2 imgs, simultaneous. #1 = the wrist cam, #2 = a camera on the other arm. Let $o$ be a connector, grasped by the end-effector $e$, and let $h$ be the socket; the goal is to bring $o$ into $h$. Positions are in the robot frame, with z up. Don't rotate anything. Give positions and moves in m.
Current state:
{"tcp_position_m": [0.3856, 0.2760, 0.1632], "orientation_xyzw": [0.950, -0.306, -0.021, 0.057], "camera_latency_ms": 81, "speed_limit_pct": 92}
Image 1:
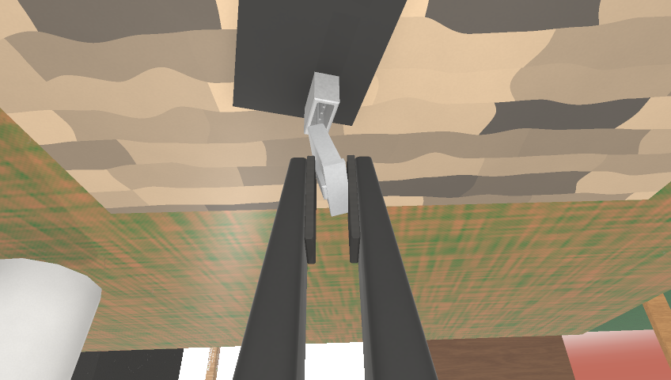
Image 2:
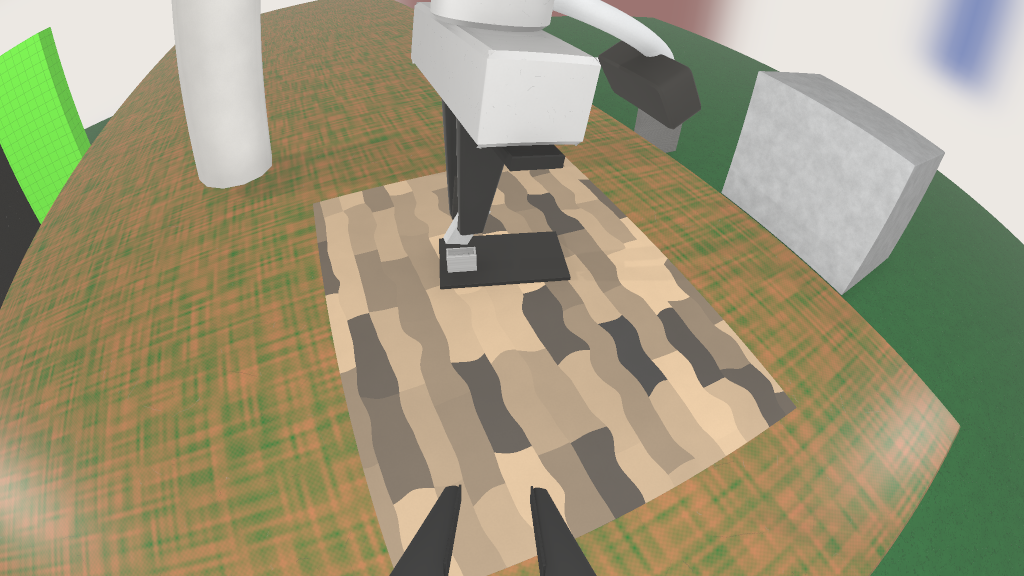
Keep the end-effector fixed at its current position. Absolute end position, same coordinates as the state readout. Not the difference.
[0.3856, 0.2760, 0.1632]
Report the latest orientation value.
[0.950, -0.306, -0.021, 0.057]
